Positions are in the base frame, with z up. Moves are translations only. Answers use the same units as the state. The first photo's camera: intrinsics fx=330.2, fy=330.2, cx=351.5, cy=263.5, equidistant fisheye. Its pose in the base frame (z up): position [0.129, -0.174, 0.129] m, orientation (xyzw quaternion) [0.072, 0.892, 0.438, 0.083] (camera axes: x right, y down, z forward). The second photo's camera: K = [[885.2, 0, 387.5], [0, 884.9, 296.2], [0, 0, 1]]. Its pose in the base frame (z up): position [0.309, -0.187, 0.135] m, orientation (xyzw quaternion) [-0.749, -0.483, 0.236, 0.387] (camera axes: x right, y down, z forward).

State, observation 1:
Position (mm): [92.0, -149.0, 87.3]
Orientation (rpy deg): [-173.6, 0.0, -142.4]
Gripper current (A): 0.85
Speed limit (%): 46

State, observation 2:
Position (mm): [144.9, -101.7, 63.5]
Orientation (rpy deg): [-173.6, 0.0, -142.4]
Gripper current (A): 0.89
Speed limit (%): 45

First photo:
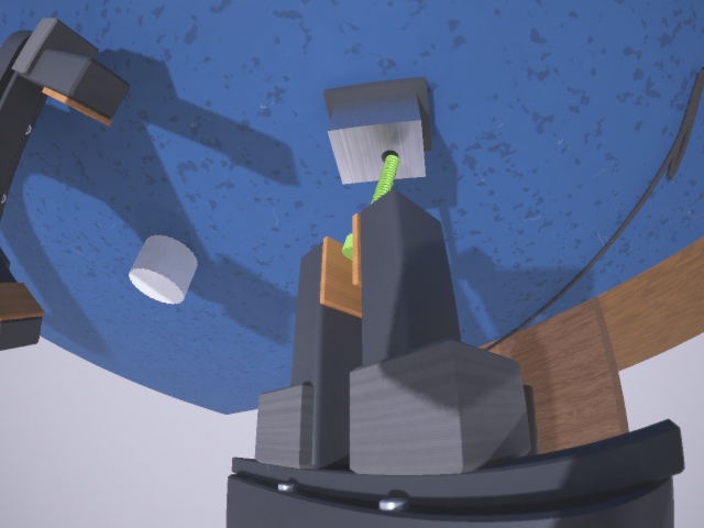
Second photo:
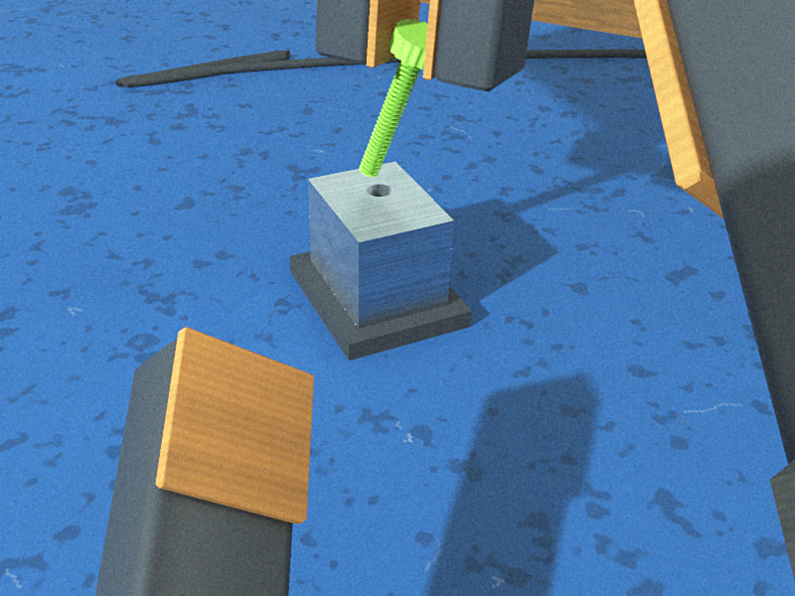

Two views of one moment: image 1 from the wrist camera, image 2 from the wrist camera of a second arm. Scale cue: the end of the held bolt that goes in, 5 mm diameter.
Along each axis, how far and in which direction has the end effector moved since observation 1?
[52.9, 47.3, -23.8]

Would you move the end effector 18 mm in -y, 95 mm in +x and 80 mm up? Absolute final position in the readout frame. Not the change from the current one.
[239.9, -119.7, 143.5]

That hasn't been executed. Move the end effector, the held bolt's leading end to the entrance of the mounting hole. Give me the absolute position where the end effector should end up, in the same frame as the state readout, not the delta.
[146.2, -99.3, 58.4]

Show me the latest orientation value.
[-173.6, 0.0, -142.4]
